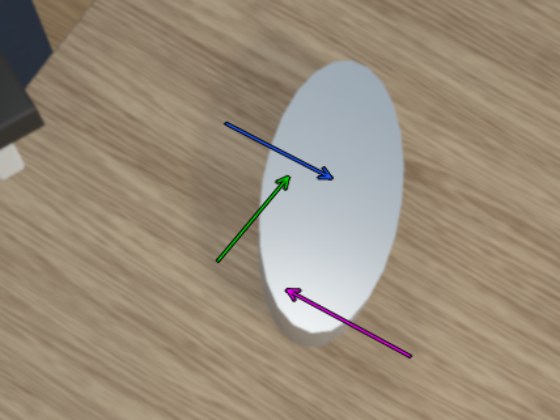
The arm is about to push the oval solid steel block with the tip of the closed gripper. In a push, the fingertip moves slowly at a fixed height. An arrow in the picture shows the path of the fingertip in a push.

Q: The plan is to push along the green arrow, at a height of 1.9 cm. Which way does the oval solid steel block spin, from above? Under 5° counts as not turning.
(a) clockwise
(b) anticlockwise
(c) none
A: a
